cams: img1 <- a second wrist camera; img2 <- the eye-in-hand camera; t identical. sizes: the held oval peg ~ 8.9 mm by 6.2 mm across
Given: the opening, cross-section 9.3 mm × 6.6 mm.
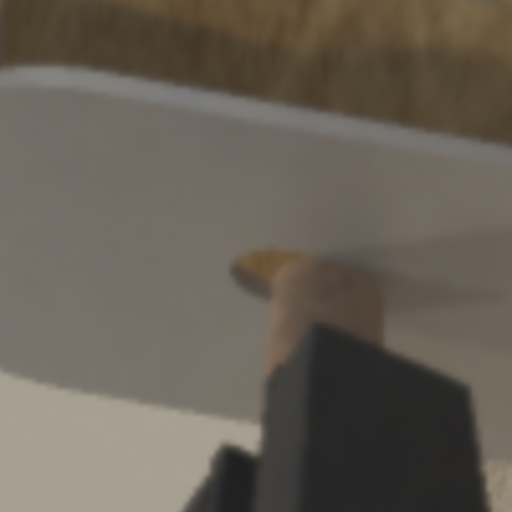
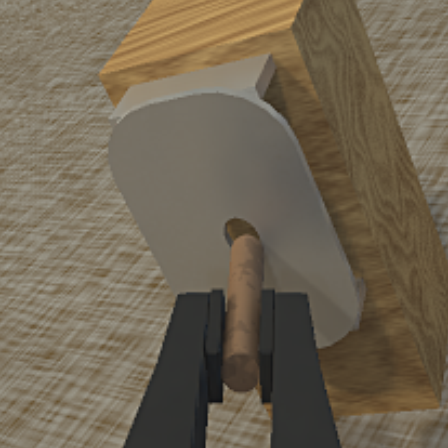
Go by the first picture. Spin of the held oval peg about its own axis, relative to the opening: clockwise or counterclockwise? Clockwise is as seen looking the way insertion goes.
Clockwise
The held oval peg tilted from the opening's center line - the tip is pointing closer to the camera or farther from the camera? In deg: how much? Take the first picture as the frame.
11 degrees farther
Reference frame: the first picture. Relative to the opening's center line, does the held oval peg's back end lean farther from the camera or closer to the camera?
Closer
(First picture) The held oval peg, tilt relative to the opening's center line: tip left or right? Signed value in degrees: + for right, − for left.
-4
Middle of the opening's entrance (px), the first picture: [290, 279]
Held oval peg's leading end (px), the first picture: [329, 294]
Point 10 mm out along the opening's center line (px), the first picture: [271, 384]
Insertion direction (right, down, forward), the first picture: [0.12, -0.68, 0.72]
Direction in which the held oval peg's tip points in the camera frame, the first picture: [0.03, -0.55, 0.84]
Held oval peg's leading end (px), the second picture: [247, 253]
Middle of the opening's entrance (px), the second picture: [242, 238]
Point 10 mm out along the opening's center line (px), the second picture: [228, 273]
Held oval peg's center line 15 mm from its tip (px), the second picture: [244, 311]
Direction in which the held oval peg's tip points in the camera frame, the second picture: [0.03, -0.55, 0.84]
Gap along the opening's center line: 0.8 mm
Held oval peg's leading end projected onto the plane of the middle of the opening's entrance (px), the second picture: [248, 251]
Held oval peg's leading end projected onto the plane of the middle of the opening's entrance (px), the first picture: [330, 286]
